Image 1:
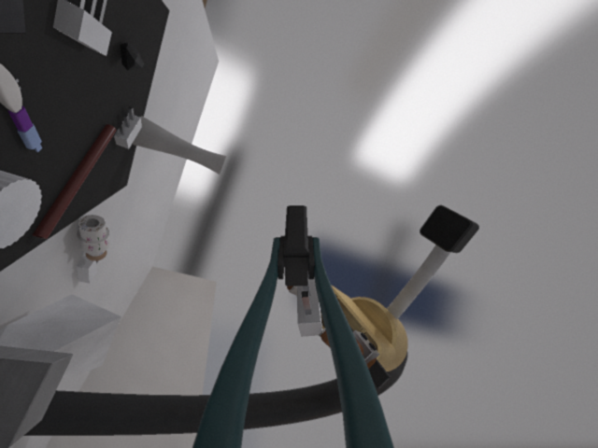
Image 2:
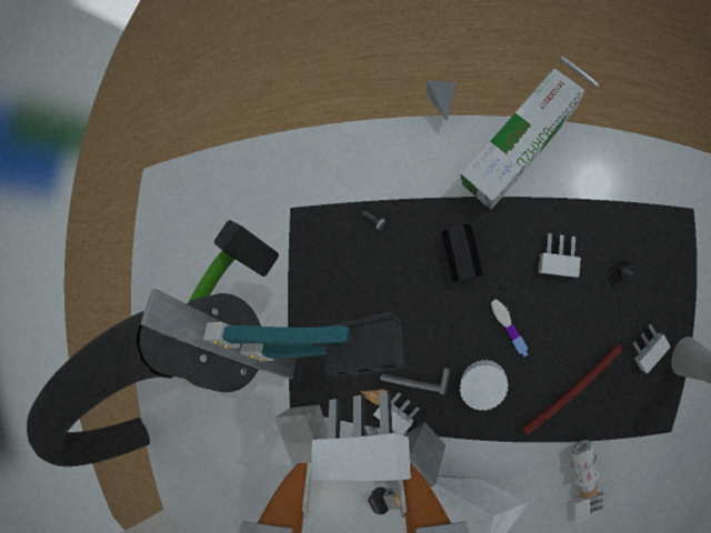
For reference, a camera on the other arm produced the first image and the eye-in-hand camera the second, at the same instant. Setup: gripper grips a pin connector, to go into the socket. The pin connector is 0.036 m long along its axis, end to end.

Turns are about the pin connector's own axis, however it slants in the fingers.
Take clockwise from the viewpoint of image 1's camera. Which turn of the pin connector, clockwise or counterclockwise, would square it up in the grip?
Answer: Counterclockwise
